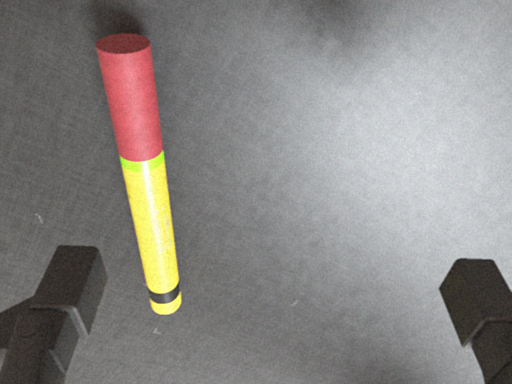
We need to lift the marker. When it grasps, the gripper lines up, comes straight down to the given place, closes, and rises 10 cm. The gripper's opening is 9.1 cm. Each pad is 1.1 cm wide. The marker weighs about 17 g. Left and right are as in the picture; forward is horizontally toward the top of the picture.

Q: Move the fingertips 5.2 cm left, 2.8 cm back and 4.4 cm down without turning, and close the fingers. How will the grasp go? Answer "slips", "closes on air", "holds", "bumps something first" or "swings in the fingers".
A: closes on air

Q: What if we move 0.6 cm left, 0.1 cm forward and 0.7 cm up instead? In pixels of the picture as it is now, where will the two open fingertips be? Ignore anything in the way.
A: (68, 283) and (431, 294)

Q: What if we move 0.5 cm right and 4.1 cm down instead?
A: (152, 167) and (417, 177)

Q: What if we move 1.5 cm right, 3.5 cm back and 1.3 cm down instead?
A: (184, 297) and (444, 305)
